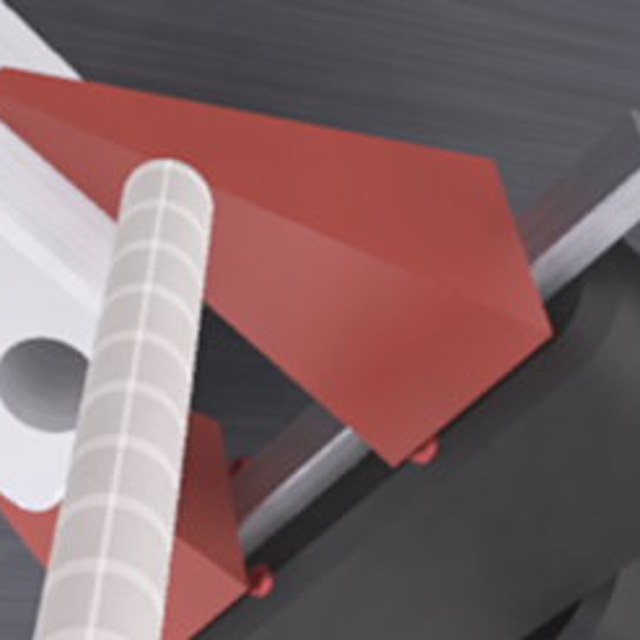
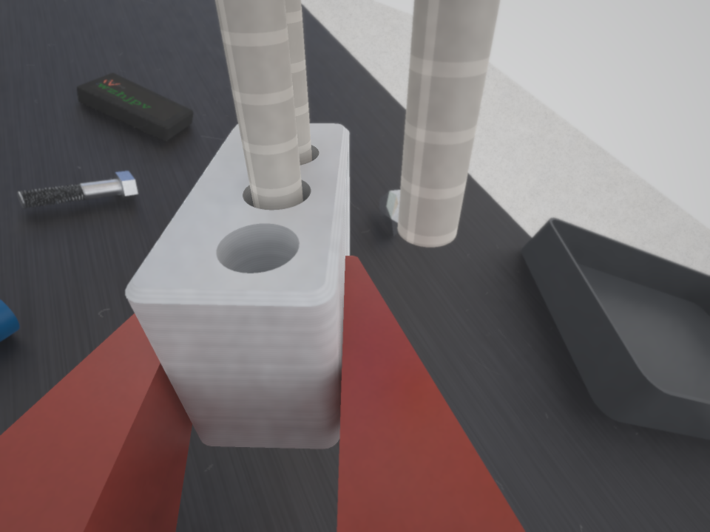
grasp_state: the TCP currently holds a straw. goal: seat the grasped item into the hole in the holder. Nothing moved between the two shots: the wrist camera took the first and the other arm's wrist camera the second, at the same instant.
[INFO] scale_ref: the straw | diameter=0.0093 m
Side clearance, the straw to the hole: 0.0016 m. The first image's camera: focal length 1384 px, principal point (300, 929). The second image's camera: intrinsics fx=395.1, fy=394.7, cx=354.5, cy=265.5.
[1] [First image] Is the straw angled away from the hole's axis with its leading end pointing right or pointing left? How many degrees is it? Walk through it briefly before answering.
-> Leading end at (167, 205)
50 mm back along its center line: (119, 502)
If it were straight, that would be at (131, 503)
The difference has a component of 12.0 px left
At about 12.18 px/mm, that's 12.0 / 12.18 = 1.0 mm
Its back end leans asin(1.0 / 50) = 1° that way, so its leading end points right
=> 1 degree right

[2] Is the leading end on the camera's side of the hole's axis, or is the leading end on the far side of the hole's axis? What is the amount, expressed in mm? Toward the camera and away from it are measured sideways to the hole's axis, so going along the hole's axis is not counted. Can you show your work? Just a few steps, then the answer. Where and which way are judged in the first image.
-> The first image: leading end at (167, 205), hole at (48, 386)
The second image: leading end at (426, 229), hole at (258, 246)
Let g be the gap along the axis, d the offset away from the first image's camera, and s the offset to the right in the first image
s ≈ 9.6 mm
In the first image it looks -20.6 mm out along the axis: 0.56 g + 0.83 d - 0.04 s = -20.6
In the second image it looks -1.9 mm out along the axis: 0.81 g - 0.12 d - 0.58 s = -1.9
Solving: g = 0.8 mm, d = -24.9 mm
=> 24.9 mm to the camera's side
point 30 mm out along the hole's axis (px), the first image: (17, 551)
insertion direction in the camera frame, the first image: [0.00, -0.81, 0.59]
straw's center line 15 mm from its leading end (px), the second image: (438, 138)
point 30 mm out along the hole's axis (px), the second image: (214, 19)
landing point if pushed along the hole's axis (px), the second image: (426, 233)
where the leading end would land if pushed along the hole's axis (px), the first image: (168, 202)

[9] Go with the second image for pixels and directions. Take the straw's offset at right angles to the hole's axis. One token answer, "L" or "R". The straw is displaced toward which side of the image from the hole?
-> R
